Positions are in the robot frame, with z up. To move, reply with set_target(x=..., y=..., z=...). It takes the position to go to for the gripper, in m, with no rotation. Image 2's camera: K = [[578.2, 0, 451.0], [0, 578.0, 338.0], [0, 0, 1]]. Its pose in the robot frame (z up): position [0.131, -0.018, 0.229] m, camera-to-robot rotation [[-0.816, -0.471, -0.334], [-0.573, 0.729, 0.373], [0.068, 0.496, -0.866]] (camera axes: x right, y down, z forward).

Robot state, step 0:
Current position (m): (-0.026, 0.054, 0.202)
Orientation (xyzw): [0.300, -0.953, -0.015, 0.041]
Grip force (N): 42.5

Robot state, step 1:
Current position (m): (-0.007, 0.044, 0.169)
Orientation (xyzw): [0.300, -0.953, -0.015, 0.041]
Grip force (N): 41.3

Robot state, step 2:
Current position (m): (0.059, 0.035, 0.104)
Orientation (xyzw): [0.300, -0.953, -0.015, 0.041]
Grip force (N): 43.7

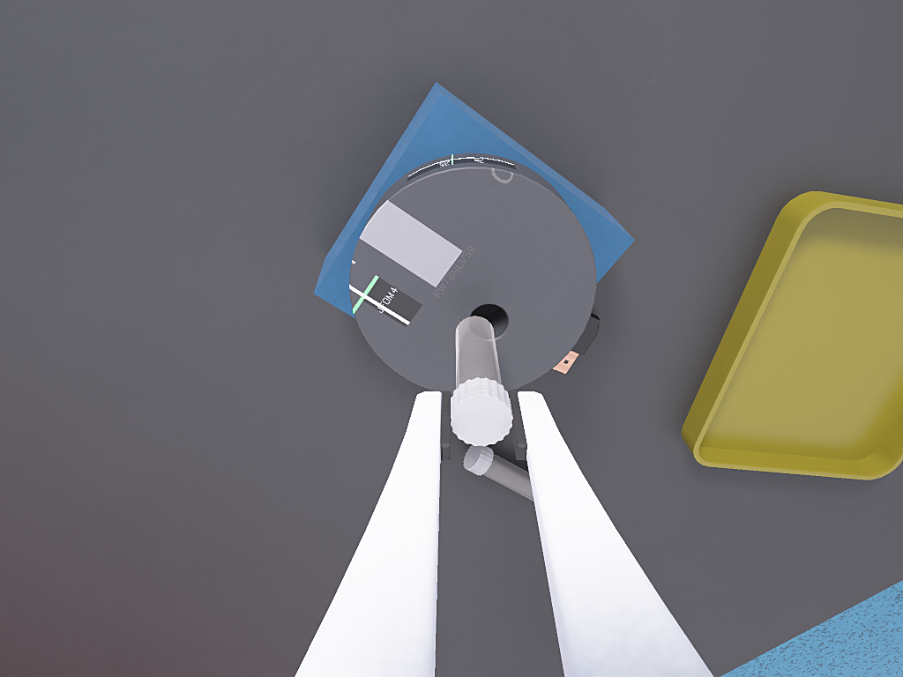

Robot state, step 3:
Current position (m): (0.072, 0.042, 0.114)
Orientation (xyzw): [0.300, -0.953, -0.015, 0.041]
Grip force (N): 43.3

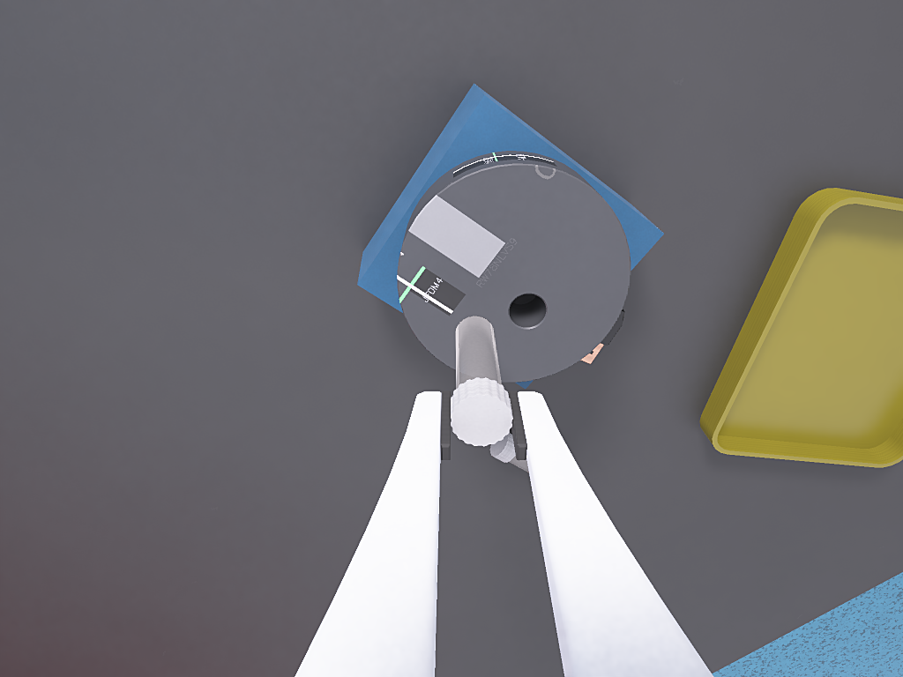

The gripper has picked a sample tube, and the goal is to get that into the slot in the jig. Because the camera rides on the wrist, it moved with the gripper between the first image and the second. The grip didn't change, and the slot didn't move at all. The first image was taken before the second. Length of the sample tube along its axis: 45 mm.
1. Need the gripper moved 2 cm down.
set_target(x=0.072, y=0.042, z=0.094)
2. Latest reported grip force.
43.3 N
